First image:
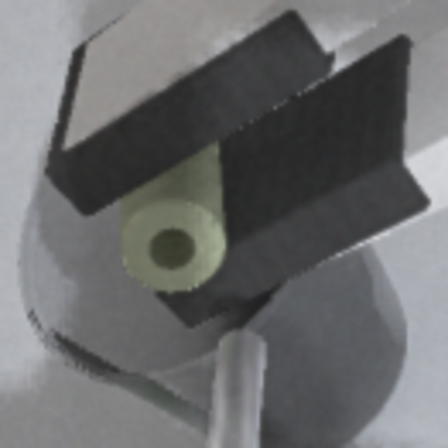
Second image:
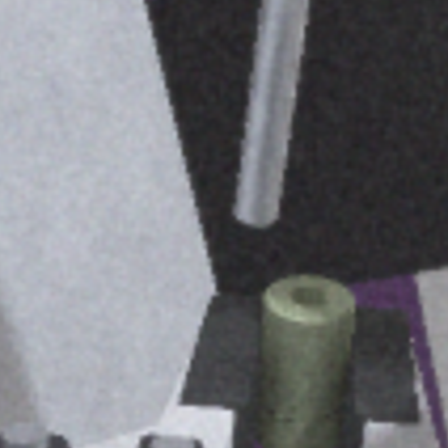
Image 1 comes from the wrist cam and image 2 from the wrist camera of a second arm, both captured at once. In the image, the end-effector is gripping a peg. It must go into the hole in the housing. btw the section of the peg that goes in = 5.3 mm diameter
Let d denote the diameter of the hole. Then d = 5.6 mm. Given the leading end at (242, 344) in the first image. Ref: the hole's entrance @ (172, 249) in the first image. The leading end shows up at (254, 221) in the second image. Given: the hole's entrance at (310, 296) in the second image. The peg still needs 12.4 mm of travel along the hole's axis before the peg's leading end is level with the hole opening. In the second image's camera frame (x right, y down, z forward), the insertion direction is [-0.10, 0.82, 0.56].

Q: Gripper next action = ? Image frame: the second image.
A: Tilt the peg's rear end 4 degrees left and 5 degrees towards the camera, pivoting on its leading end. Move the peg 8 mm right and 4 mm away from the camera. Then slide it straight in.
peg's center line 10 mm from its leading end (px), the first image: (236, 402)
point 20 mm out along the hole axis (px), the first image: (176, 362)
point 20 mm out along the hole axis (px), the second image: (321, 159)
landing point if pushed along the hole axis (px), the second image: (250, 306)
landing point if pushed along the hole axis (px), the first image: (237, 275)
